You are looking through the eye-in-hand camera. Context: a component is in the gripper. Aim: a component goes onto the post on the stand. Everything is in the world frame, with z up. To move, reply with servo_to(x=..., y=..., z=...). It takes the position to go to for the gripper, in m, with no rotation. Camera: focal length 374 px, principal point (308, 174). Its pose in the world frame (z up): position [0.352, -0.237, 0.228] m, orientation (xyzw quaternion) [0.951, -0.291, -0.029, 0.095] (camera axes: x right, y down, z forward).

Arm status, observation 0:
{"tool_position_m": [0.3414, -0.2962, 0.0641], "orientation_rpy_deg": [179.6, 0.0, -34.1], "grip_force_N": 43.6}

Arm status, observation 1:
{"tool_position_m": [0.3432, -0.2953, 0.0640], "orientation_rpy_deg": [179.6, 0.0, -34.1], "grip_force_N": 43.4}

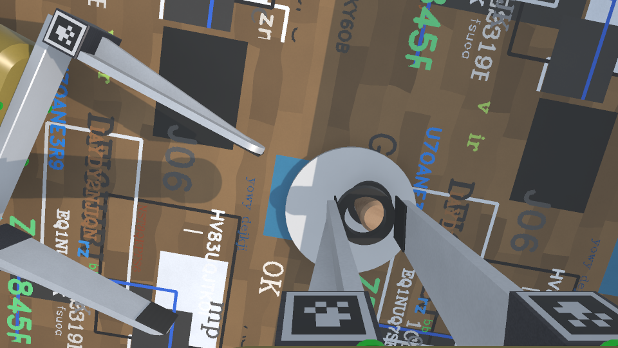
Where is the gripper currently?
[0.3432, -0.2953, 0.0640]

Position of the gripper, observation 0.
[0.3414, -0.2962, 0.0641]
